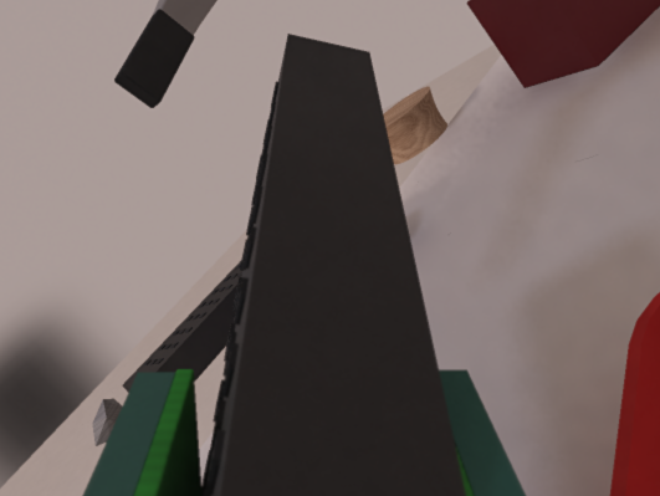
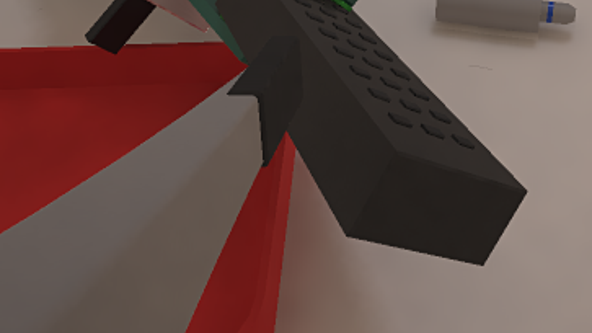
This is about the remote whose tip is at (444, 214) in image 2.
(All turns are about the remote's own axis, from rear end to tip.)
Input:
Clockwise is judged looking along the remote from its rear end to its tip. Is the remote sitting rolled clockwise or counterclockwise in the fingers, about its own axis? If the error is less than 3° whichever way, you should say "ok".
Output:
clockwise

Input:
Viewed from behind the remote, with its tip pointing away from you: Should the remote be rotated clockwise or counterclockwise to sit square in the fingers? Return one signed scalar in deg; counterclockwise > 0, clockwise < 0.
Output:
+13
